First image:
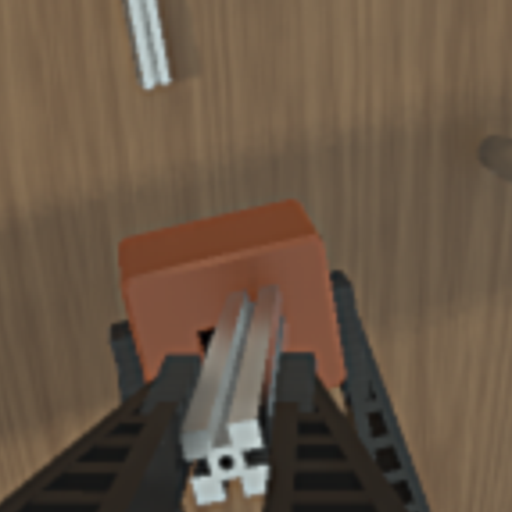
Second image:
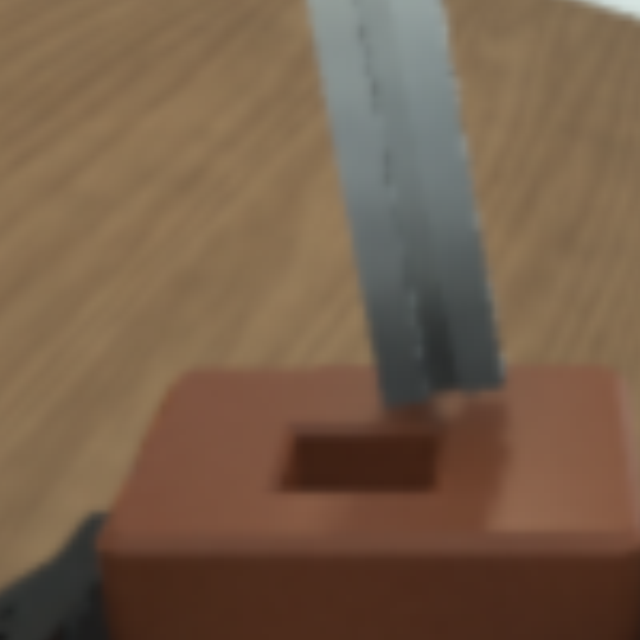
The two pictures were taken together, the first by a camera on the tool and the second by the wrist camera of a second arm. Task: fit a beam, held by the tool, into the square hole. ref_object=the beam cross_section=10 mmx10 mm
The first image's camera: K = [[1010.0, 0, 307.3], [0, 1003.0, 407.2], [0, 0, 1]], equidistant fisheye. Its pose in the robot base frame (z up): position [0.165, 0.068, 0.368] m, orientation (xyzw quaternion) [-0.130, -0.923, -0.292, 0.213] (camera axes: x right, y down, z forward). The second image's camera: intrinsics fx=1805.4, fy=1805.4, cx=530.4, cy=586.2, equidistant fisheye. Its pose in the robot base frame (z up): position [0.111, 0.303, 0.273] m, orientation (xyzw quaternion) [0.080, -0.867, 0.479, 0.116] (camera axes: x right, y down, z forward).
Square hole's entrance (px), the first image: (233, 351)
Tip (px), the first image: (258, 312)
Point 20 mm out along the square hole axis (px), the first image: (247, 401)
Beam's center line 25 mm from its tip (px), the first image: (250, 349)
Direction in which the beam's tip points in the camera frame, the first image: [0.01, -0.34, 0.94]
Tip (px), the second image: (446, 388)
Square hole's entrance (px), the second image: (360, 455)
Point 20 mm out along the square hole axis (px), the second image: (350, 211)
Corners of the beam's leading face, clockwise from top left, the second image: (391, 390), (506, 370), (506, 387), (382, 408)
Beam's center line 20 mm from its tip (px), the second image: (403, 149)
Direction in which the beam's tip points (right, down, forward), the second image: [0.17, 0.95, 0.25]
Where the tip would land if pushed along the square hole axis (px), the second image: (447, 413)
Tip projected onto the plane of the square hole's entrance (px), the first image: (256, 307)

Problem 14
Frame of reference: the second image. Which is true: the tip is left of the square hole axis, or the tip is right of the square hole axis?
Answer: Right

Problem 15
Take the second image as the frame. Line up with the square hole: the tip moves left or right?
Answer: Left

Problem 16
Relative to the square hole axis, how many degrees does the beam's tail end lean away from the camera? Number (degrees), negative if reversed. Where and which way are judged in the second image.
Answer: 13.8

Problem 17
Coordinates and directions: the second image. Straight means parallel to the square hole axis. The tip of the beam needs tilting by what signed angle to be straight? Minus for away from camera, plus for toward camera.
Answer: -13.8°

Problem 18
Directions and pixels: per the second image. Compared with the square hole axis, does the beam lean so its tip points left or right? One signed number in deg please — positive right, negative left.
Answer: 8.7

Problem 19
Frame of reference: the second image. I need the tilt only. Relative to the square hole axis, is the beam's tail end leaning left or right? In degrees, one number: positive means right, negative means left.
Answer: -8.7

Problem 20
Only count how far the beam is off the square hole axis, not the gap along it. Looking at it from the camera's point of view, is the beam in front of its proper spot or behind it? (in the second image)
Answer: behind

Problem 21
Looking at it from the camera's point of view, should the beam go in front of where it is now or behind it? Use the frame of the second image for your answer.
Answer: front

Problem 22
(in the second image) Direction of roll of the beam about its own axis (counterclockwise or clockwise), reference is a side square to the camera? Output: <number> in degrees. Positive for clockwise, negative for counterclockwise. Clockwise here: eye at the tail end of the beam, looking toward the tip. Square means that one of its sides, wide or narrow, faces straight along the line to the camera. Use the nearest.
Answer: 3.7

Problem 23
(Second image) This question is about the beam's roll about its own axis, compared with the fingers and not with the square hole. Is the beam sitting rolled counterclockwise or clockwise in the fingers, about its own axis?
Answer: Counterclockwise
